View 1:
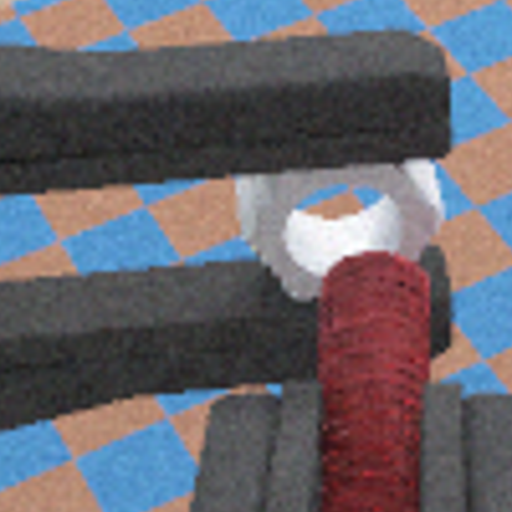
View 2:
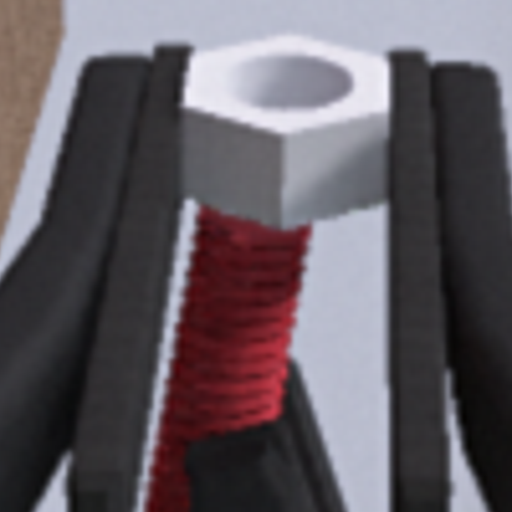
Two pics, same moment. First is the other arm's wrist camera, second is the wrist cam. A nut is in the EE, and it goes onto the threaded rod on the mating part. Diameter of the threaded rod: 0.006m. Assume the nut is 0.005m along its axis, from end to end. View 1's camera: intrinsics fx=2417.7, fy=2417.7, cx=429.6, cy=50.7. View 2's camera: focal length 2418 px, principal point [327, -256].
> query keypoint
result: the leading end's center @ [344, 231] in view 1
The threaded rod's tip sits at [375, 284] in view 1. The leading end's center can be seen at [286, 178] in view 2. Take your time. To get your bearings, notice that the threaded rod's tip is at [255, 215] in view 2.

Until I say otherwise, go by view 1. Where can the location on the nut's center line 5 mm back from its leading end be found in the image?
[335, 175]
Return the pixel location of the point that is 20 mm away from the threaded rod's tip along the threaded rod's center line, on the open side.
[381, 27]
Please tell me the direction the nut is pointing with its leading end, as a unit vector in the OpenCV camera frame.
[0.13, 0.57, -0.81]
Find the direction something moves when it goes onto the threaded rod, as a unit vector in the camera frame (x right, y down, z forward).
[0.00, 0.70, -0.72]
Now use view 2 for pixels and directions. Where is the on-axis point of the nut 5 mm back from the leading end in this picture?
[287, 83]
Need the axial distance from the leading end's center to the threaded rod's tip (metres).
0.0028
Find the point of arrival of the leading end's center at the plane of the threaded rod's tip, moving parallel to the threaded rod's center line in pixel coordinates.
[276, 232]
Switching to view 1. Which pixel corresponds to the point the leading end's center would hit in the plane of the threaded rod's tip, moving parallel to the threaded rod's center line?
[342, 270]
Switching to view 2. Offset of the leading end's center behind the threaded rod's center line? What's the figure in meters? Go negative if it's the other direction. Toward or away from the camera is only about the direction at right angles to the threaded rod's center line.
-0.0017
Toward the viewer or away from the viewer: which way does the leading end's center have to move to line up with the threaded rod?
Away
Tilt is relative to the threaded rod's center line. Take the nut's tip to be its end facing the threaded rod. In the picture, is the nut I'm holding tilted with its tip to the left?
No
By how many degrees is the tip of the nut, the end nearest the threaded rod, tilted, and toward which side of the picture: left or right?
9° to the right
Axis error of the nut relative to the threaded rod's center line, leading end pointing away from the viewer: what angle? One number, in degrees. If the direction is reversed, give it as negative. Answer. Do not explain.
8
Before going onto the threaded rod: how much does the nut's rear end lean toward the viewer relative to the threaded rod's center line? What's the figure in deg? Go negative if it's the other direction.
8
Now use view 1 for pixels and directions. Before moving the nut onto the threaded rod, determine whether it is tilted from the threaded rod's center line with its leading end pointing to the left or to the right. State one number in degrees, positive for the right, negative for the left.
7
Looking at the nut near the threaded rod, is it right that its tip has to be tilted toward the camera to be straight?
No
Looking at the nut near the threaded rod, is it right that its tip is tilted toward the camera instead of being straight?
Yes
